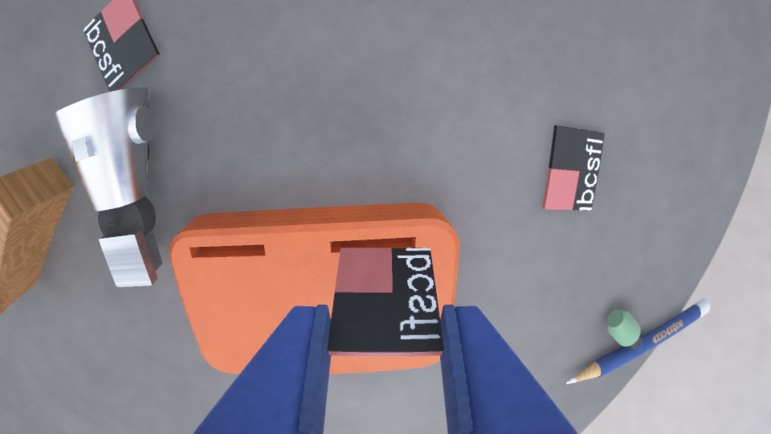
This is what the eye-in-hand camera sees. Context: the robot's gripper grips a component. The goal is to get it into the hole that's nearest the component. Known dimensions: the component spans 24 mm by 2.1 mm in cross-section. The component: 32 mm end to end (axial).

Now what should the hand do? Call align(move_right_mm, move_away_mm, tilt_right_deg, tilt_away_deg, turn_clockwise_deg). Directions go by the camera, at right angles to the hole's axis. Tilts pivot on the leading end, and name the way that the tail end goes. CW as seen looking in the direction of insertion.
align(-3.1, 2.3, 8, -16, 0)
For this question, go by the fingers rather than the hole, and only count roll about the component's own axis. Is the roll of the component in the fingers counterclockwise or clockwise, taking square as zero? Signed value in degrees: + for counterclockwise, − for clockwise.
0
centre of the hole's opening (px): [373, 245]
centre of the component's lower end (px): [385, 250]
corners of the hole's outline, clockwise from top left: [329, 241], [415, 237], [415, 248], [330, 252]
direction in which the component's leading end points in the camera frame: [0.00, -0.61, 0.79]
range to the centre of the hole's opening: 10.3 cm
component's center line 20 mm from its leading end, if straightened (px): [394, 289]
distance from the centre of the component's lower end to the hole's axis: 4 mm
